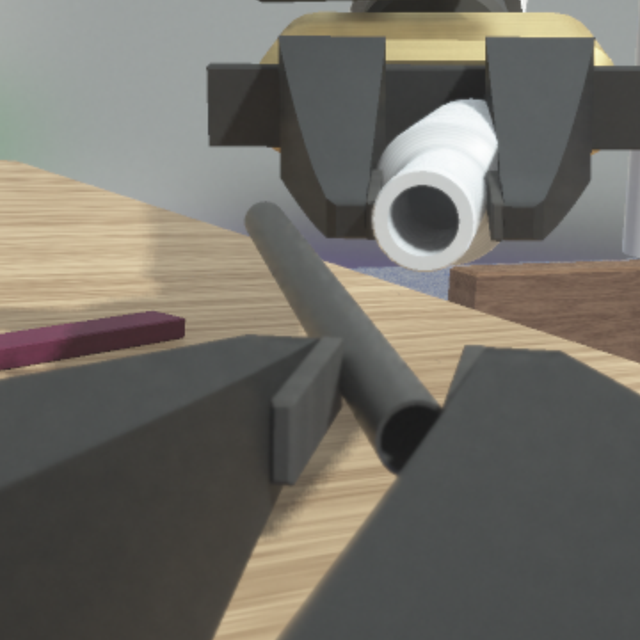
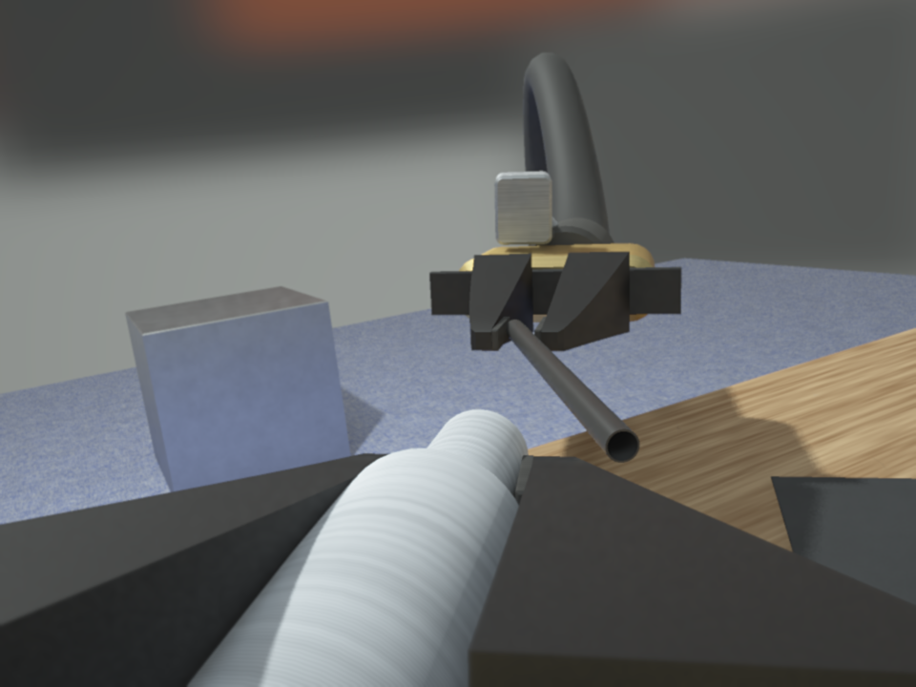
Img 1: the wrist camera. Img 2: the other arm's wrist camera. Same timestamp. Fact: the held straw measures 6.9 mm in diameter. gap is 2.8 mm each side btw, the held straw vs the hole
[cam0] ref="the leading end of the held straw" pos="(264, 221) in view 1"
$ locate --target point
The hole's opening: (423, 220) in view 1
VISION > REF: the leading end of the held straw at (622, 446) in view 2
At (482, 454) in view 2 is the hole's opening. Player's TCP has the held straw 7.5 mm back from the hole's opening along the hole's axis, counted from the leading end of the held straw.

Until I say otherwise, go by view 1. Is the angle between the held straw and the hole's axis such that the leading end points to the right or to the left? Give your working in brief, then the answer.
Leading end at (264, 221)
50 mm back along its center line: (303, 277)
If it were straight, that would be at (181, 276)
The difference has a component of 116.7 px to the right
At about 7.2 px/mm, that's 116.7 / 7.2 = 16.2 mm
Its back end leans asin(16.2 / 50) = 19° that way, so its leading end points to the left
So: Left
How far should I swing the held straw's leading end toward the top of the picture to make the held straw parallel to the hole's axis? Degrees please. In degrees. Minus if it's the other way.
0
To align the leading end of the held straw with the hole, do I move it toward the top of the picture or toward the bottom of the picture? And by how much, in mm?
Down, 0.4 mm
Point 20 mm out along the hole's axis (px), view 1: (409, 239)
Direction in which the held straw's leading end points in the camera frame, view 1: [-0.18, -0.08, 0.98]
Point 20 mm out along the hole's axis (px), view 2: (500, 421)
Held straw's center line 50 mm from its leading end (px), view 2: (562, 381)
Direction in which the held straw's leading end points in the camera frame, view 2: [0.10, 0.20, -0.97]
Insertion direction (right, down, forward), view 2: [-0.23, 0.21, -0.95]
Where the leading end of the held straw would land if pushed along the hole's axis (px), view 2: (621, 459)
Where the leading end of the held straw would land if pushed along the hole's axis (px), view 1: (274, 215)
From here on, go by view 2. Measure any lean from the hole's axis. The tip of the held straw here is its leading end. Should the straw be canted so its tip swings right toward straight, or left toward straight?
Left
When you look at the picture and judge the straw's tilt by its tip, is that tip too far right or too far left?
The tip is too far right.
